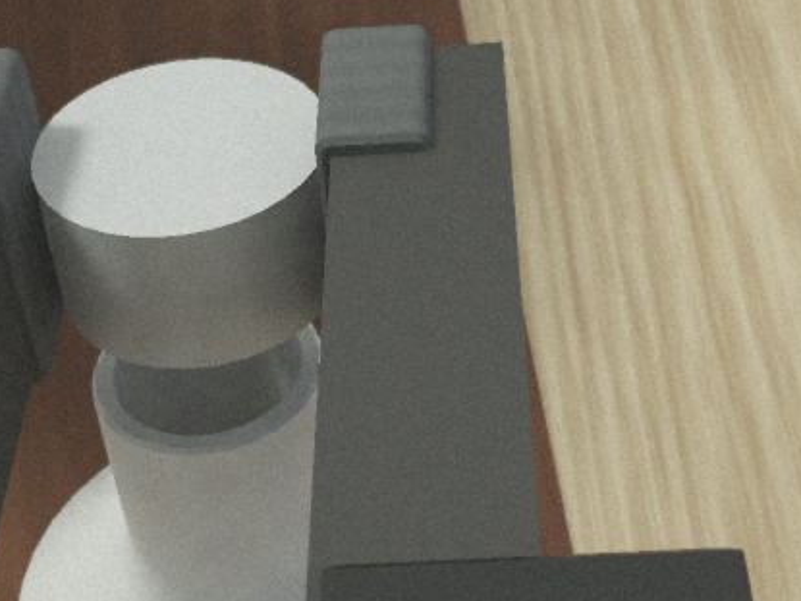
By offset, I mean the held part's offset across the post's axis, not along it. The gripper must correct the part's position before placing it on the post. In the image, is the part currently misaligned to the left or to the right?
To the right
